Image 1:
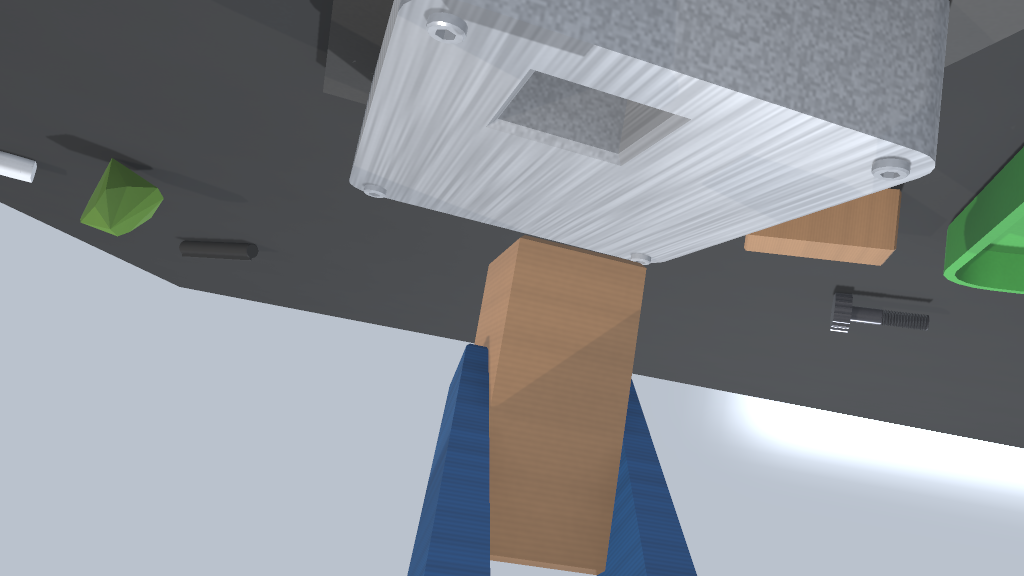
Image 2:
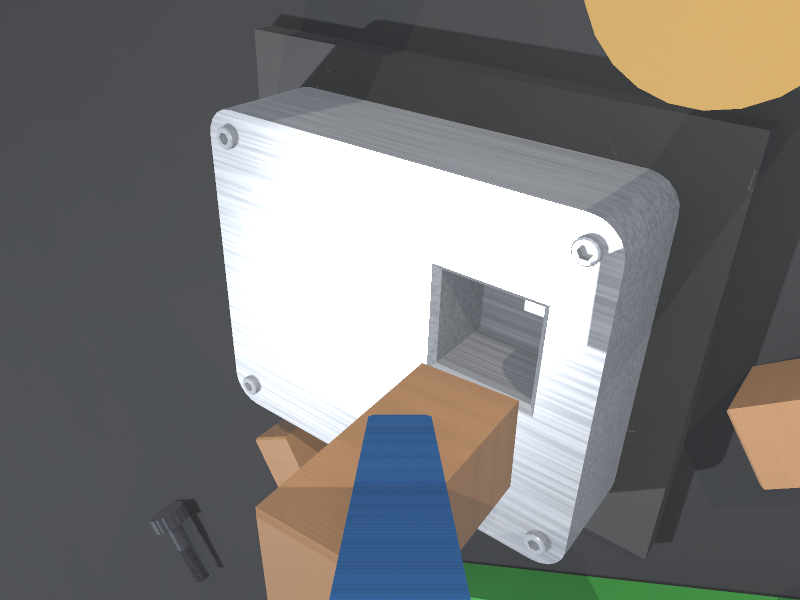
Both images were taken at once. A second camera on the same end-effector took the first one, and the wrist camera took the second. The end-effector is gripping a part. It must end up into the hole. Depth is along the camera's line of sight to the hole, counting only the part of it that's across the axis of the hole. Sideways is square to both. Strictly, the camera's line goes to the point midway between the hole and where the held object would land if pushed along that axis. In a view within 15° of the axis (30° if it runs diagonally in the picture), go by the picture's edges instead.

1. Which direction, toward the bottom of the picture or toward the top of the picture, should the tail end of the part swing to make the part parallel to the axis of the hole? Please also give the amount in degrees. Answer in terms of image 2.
up, 2 degrees
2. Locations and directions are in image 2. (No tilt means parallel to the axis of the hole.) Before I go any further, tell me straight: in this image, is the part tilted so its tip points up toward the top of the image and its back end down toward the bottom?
Yes
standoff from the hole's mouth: 22 mm
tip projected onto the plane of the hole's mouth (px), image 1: [594, 89]
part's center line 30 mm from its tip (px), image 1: [521, 522]
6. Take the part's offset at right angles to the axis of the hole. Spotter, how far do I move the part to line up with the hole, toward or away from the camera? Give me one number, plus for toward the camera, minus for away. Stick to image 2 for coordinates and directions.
-8 mm
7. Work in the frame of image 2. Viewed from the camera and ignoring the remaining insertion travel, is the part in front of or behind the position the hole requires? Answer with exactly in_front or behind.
in_front
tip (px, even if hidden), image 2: [468, 422]
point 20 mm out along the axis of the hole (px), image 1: [556, 263]
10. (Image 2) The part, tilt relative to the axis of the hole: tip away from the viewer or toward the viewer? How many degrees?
away, 1 degree
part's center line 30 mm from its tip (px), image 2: [330, 568]
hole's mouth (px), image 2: [482, 340]
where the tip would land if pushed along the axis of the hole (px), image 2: [542, 351]
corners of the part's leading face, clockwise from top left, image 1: [495, 260], [524, 234], [640, 262], [596, 283]
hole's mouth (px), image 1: [581, 123]
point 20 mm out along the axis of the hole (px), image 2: [412, 398]
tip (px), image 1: [563, 261]
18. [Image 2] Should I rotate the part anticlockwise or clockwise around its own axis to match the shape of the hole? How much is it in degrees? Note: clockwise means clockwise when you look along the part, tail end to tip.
clockwise, 2 degrees
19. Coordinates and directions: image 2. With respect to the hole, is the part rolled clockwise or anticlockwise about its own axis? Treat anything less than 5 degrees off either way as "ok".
ok
